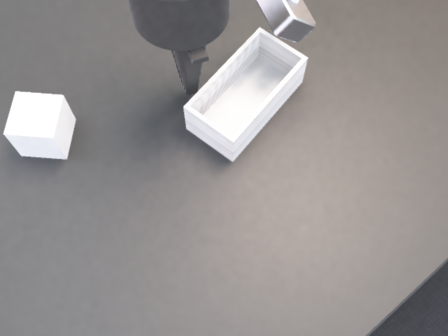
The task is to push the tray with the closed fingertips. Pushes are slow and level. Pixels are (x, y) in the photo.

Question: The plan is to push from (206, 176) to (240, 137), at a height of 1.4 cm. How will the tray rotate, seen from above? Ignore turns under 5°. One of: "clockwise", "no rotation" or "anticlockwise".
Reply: anticlockwise
